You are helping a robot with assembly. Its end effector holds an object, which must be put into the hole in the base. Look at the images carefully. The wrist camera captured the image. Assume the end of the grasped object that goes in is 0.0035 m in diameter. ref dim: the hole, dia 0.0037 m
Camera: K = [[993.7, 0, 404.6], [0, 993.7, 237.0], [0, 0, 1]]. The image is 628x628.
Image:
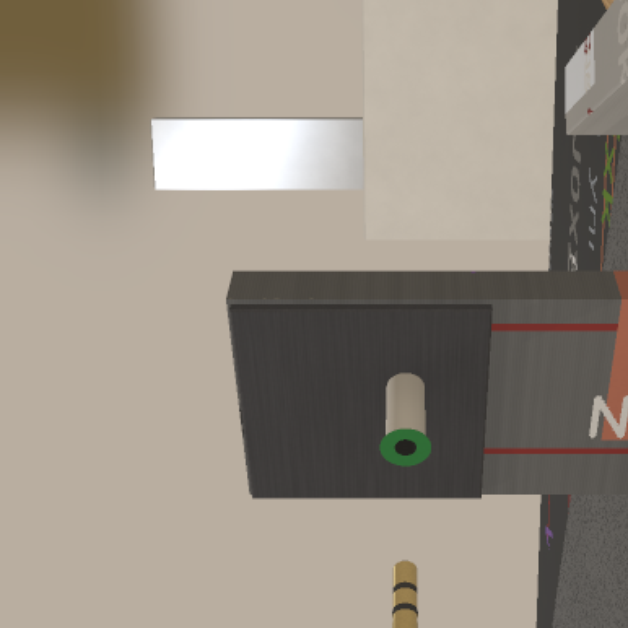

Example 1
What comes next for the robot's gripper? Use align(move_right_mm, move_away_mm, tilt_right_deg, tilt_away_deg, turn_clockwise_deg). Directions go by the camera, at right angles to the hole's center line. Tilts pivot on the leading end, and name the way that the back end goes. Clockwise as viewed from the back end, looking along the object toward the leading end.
align(0.1, 0.0, 0, 0, 0)
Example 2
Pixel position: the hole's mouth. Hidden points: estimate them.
(405, 447)
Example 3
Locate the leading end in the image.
(405, 565)
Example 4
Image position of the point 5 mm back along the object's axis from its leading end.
(405, 594)
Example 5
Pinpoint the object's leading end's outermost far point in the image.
(405, 571)
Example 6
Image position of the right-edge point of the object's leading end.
(413, 565)
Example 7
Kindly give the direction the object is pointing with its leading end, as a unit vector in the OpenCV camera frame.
[0.00, -0.54, 0.84]
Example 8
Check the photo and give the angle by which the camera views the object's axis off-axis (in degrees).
51 deg
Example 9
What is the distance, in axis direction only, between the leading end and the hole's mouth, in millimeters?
24 mm
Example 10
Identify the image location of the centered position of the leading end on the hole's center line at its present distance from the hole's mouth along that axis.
(405, 566)
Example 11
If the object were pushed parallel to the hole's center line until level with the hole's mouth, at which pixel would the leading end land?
(405, 447)
